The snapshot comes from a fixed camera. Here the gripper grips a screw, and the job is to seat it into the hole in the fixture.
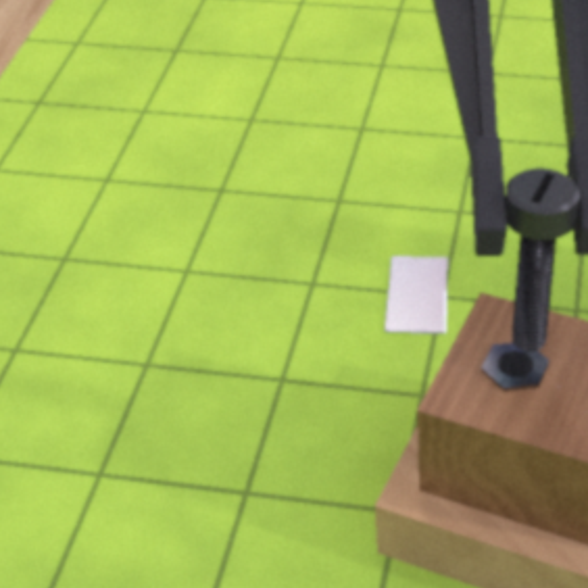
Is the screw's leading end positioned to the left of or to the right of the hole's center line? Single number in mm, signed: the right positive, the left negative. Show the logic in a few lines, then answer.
Tip at (528, 340), hole at (515, 364)
Gap along the axis ≈ 10.4 mm
Pushed straight in, it lands at (527, 365)
Its miss has a component of 12.0 px to the right
Scale that way ≈ 3.51 px/mm
Offset = 12.0 / 3.51 = 3.4 mm
Final answer: 3.4
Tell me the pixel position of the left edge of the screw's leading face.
(511, 338)
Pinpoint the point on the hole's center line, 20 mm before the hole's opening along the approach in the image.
(517, 314)
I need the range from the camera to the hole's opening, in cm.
39.0 cm
